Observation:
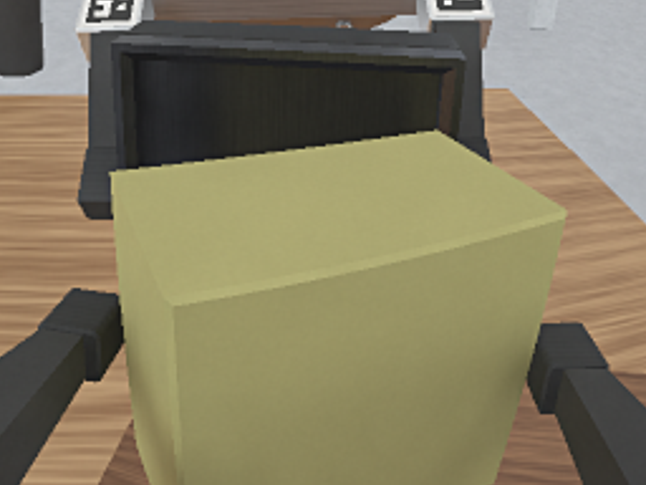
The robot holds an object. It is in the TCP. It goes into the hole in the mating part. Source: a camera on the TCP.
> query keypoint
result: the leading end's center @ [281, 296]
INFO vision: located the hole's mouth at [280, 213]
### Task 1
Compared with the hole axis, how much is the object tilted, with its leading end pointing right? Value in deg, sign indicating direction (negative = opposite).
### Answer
-28

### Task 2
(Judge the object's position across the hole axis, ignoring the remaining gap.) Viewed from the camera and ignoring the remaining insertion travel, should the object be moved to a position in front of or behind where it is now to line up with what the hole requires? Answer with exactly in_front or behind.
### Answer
in_front

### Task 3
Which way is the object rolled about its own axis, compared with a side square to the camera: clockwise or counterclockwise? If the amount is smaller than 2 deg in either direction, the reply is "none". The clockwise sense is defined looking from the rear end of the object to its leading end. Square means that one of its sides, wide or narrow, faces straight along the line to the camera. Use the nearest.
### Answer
Clockwise

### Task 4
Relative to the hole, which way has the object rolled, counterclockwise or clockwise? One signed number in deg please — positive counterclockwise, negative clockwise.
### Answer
-1

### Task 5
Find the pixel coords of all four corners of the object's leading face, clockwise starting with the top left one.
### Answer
[114, 173], [430, 133], [397, 374], [139, 437]

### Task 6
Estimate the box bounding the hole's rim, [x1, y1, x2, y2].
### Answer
[129, 62, 444, 339]

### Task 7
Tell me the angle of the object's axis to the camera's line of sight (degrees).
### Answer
41 deg

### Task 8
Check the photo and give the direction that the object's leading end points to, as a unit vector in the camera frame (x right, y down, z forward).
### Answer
[-0.39, -0.27, 0.88]

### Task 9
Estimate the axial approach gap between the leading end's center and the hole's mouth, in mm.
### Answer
25.2 mm

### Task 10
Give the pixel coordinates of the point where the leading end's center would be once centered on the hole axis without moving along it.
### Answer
[266, 279]

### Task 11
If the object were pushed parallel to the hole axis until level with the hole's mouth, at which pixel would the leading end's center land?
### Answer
[293, 228]

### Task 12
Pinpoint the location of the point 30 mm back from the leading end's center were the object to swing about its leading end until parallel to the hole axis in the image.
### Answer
[259, 413]
